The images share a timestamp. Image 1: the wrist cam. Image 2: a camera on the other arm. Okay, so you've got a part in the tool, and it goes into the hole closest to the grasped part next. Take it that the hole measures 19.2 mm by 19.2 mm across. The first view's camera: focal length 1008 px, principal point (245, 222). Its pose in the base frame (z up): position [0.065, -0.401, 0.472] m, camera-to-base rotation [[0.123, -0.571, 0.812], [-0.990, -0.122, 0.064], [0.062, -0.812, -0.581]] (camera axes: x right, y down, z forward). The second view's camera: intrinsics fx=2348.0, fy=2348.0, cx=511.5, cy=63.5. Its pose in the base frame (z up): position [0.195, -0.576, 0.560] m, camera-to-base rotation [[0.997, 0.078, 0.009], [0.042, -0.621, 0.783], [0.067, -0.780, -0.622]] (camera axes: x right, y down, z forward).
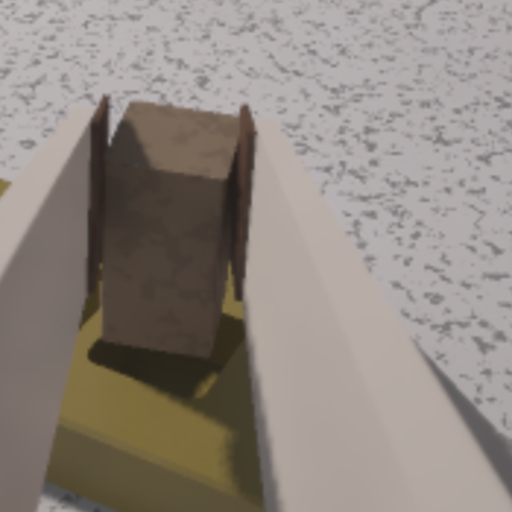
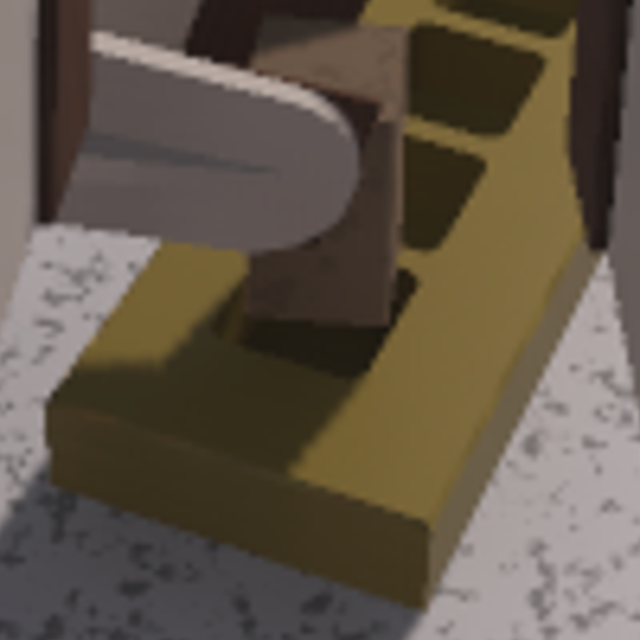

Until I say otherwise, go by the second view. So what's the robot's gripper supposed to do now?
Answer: Roll the part 16.8 degrees clockwise, as seen from its top. Then guide it straight in.

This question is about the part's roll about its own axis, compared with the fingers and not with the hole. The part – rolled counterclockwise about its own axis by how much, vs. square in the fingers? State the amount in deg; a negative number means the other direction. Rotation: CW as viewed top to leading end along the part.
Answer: -9.6
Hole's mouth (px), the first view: (170, 340)
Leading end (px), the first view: (166, 313)
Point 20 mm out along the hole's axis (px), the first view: (172, 233)
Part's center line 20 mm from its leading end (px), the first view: (172, 203)
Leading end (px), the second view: (326, 271)
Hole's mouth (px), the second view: (316, 304)
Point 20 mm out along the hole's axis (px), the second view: (319, 173)
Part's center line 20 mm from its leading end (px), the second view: (326, 141)
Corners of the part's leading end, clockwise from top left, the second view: (266, 217), (401, 228), (388, 327), (246, 316)
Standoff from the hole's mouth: 4.4 mm
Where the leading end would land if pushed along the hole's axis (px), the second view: (325, 299)
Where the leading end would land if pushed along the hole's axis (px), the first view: (165, 335)
